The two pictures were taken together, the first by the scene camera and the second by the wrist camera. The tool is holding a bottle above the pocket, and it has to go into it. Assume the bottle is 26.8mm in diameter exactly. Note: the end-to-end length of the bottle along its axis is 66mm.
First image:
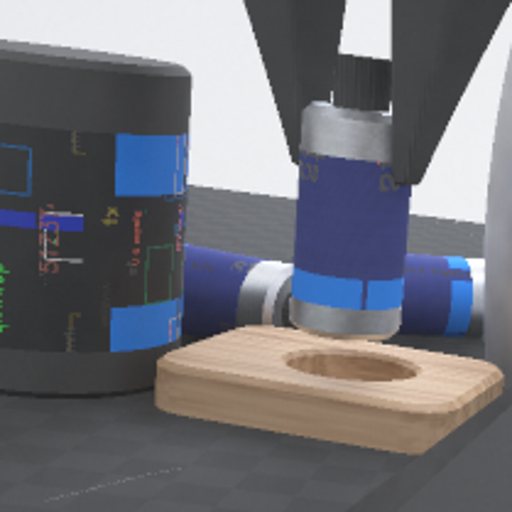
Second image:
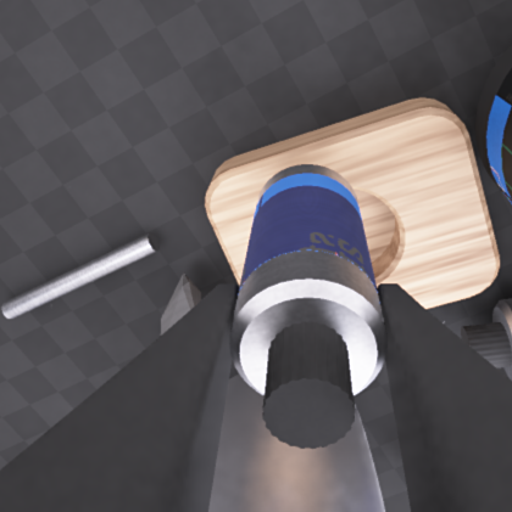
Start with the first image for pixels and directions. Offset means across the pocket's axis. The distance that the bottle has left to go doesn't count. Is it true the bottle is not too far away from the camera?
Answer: Yes

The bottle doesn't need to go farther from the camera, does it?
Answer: Yes, it does.

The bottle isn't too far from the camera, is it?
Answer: No, it isn't.

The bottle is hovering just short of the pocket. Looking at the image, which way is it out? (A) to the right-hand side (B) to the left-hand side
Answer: B
